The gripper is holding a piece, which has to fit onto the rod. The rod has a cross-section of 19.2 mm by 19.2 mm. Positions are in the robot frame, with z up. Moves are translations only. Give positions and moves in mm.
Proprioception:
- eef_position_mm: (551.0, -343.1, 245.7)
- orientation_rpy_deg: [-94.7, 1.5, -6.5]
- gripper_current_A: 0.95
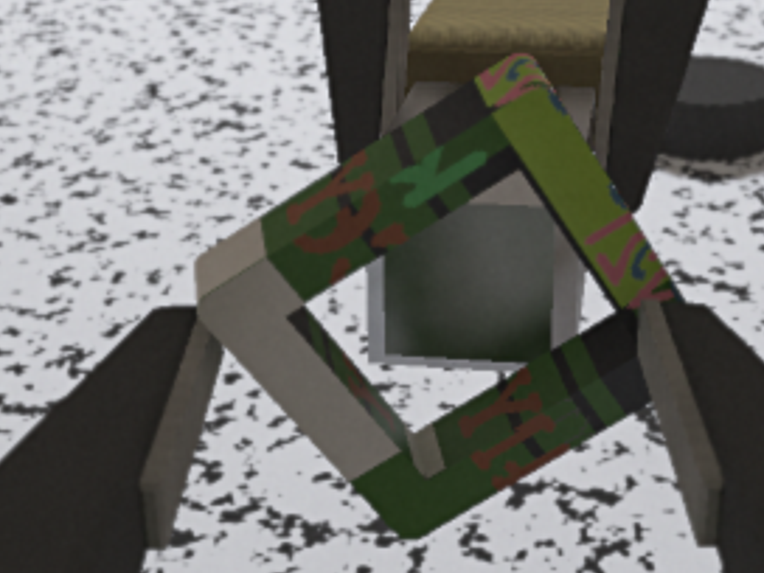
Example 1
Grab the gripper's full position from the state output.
(551.0, -343.1, 245.7)
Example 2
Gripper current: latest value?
0.95 A
